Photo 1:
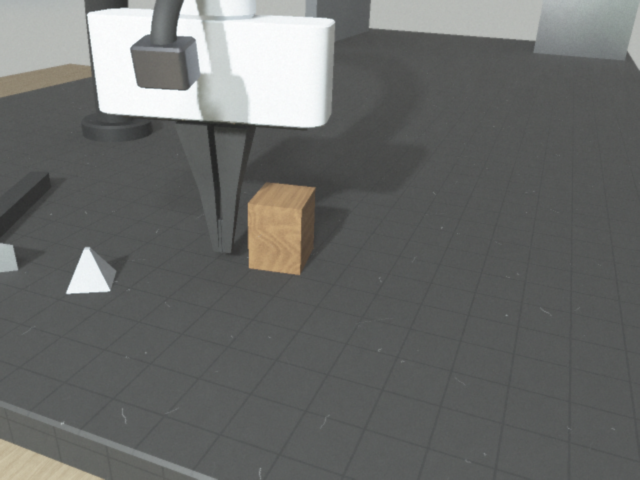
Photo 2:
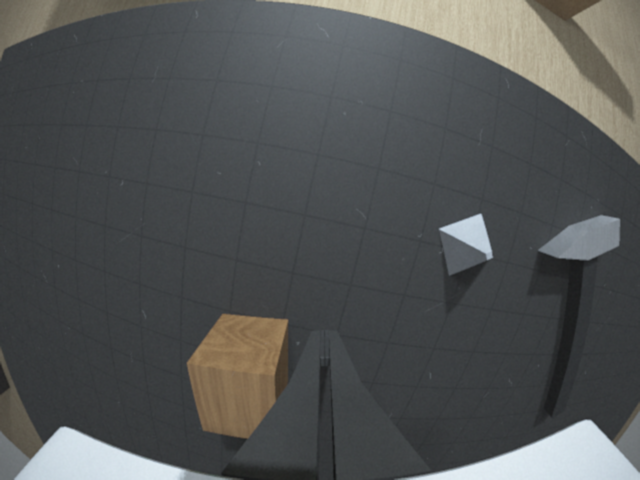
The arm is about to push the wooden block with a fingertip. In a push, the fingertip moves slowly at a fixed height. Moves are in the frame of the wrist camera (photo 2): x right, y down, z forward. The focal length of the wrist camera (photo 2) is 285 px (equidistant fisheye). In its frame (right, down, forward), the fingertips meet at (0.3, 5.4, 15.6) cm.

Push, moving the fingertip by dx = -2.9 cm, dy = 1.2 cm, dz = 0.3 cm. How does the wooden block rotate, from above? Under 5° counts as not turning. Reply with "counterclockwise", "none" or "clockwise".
none
